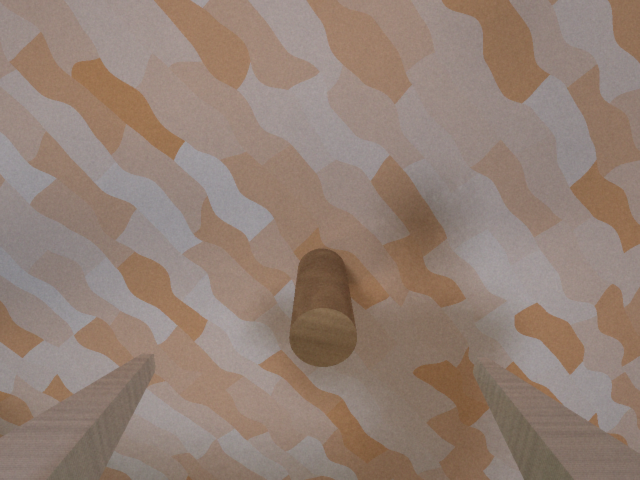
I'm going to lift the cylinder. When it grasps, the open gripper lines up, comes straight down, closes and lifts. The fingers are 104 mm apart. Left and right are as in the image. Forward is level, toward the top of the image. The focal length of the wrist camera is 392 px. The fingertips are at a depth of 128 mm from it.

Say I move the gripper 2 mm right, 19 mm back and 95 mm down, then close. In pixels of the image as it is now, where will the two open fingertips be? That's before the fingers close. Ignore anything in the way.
(229, 287) and (411, 289)

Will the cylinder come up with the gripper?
Yes.
